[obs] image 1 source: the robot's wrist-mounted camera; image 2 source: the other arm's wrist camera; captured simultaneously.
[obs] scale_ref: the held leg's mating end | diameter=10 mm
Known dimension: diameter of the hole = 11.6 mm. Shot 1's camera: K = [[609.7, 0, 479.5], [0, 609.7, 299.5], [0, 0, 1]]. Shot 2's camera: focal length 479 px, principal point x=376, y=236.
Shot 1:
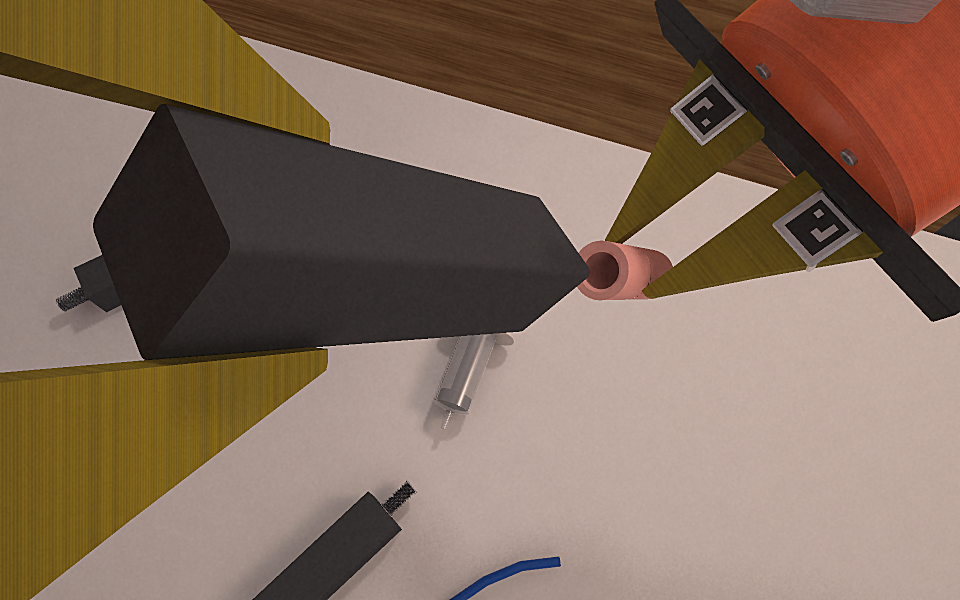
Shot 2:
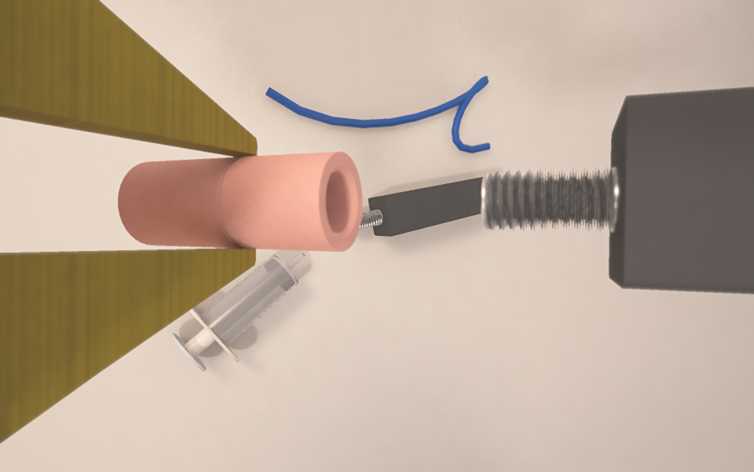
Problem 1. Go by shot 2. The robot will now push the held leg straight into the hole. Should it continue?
Yes. It's lined up and straight, so slide it straight in.
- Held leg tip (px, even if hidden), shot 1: x=562, y=267
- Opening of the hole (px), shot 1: x=599, y=270
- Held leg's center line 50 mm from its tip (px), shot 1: x=453, y=258
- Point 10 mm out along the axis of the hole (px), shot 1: x=586, y=269
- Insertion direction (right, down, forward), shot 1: [0.56, -0.01, 0.83]
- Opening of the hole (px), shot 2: x=342, y=202
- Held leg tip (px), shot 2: x=485, y=200
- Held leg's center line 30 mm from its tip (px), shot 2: x=700, y=198
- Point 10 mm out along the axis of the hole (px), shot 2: x=393, y=201
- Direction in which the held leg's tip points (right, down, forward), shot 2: [-0.93, -0.02, 0.37]
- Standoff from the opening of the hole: 26.1 mm
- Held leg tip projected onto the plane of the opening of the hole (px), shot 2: x=342, y=202
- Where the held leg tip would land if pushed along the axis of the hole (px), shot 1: x=599, y=270
